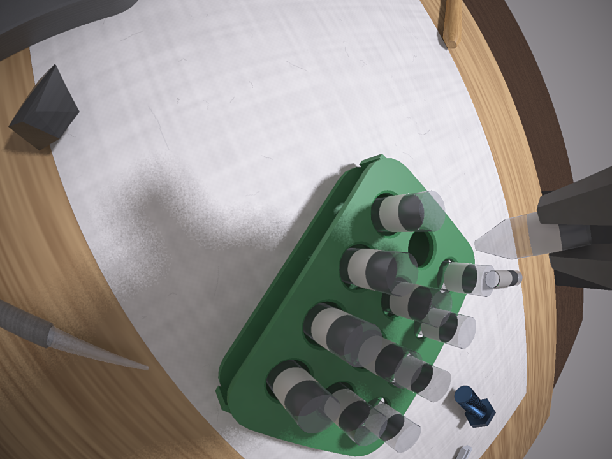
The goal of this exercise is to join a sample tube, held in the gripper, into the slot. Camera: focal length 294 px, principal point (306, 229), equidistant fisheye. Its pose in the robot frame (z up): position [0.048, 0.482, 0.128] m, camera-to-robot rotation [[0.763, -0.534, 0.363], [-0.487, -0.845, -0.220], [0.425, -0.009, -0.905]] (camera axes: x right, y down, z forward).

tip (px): (475, 245)
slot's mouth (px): (423, 248)
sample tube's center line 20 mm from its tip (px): (522, 236)
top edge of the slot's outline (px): (424, 228)
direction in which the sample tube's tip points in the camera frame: [-0.65, 0.19, 0.74]
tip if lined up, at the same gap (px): (482, 251)
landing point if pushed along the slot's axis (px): (415, 243)
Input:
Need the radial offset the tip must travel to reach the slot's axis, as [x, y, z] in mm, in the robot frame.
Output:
[3.2, -5.2, 0.0]
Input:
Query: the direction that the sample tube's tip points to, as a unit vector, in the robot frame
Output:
[-0.33, -0.01, -0.94]
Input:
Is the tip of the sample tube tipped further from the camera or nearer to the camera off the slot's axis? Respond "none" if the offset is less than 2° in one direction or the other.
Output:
nearer
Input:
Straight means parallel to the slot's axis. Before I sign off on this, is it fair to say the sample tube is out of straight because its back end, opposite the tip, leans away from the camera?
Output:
Yes
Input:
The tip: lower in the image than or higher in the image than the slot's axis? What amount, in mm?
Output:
2.3 mm higher
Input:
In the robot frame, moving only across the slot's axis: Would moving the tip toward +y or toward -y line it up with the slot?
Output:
-y
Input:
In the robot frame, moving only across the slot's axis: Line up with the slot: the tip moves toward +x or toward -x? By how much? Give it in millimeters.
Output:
3.2 mm +x
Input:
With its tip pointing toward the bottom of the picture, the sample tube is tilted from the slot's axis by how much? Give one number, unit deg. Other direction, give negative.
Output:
11
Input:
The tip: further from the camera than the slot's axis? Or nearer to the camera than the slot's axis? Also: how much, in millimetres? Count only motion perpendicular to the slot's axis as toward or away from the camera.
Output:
5.6 mm nearer
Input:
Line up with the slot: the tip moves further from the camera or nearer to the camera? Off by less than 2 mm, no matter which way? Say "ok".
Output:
further
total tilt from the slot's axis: 19°
